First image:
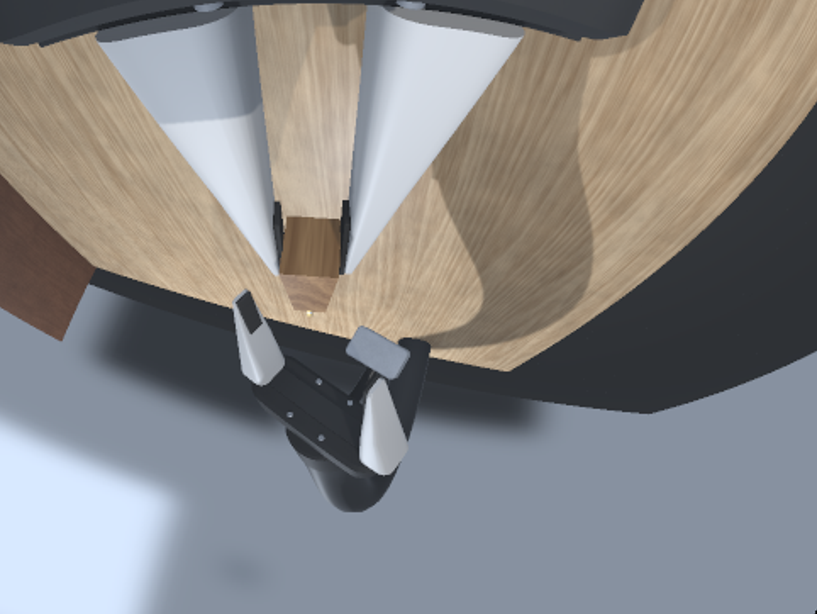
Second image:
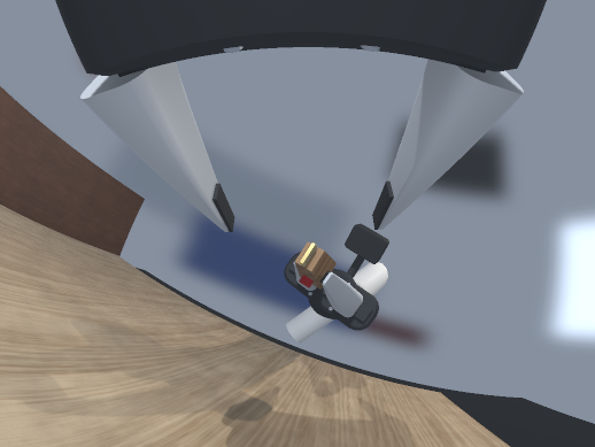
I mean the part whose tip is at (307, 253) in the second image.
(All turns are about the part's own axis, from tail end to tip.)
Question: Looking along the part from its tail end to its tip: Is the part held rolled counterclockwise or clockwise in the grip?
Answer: Clockwise
